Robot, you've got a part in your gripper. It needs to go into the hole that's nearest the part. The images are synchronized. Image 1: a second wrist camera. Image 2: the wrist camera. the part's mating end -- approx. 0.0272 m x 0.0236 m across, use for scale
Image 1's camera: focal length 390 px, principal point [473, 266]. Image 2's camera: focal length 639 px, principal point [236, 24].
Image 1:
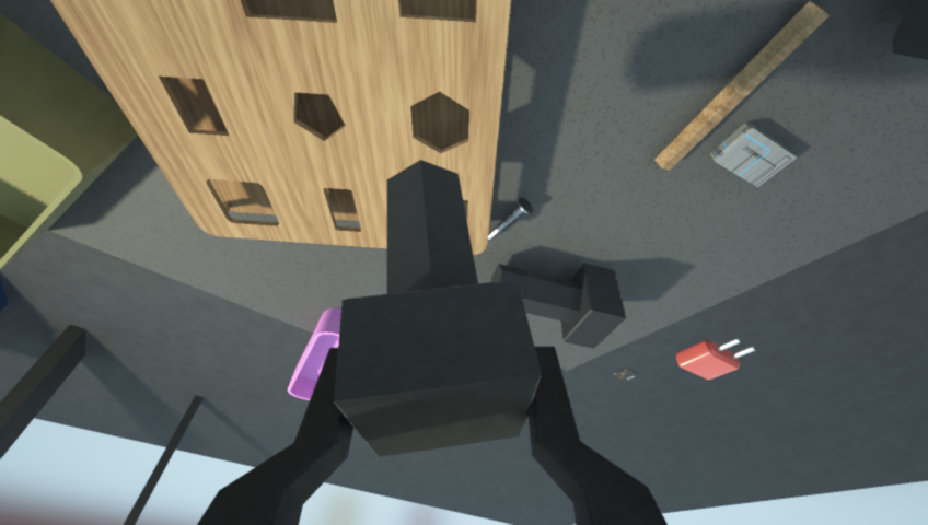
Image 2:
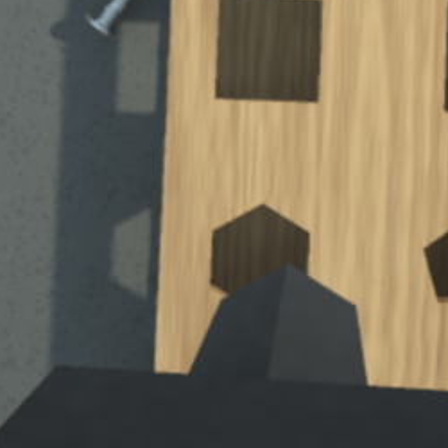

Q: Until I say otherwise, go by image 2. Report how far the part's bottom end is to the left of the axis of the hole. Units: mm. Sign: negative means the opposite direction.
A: -1
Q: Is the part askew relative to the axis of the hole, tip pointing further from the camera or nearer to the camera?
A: further
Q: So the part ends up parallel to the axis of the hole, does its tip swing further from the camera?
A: no
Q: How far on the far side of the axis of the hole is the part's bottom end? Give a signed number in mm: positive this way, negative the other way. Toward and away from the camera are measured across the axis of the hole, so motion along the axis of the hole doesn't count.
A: -1
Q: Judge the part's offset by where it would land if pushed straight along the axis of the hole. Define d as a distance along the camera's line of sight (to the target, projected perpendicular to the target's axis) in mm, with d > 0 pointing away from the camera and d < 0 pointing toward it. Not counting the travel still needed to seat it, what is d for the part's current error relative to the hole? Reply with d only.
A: -1
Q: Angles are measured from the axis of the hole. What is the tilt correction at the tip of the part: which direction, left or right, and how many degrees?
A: Left, 10°
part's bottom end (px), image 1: [424, 192]
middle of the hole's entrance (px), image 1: [440, 124]
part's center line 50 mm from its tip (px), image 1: [436, 317]
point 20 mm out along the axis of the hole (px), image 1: [434, 150]
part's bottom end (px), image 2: [287, 342]
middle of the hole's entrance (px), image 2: [260, 260]
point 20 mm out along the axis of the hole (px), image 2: [270, 293]
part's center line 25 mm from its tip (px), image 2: [278, 420]
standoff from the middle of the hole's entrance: 44 mm
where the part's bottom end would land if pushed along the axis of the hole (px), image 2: [261, 254]
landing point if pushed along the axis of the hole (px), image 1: [440, 127]
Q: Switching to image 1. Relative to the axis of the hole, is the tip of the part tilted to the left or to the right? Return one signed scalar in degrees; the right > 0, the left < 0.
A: -12
